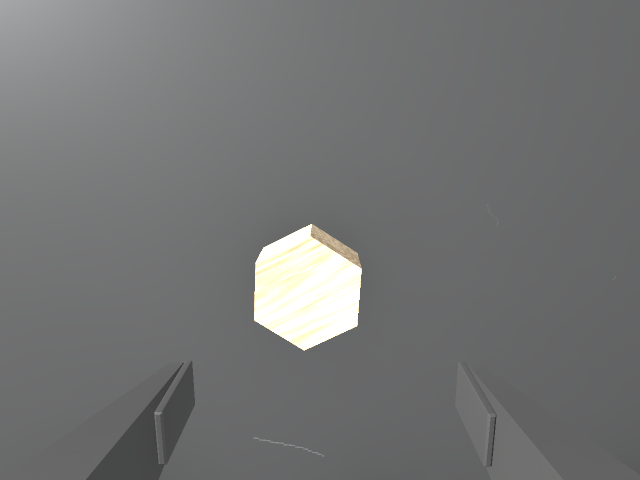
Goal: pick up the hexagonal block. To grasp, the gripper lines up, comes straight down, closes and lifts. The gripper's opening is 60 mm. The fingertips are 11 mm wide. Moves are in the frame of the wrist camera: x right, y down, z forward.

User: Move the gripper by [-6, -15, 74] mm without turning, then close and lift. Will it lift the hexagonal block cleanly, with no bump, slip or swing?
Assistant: Yes

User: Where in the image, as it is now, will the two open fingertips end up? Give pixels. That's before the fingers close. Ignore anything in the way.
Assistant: [230, 285] and [386, 286]

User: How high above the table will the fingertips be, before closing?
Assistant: 5 mm
